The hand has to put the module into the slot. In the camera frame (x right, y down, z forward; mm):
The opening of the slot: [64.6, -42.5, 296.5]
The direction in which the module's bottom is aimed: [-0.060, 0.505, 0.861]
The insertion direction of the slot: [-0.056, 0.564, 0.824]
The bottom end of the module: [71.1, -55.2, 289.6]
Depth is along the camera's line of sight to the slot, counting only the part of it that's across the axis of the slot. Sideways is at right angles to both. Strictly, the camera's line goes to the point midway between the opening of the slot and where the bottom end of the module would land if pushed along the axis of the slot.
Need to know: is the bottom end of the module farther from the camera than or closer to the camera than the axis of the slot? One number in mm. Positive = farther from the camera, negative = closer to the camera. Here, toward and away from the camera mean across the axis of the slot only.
8.2
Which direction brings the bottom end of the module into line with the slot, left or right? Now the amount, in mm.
left, 3.0 mm
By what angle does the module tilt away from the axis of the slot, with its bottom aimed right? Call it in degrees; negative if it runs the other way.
-1.7
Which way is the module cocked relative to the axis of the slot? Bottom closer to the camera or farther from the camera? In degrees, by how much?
farther, 3.7°
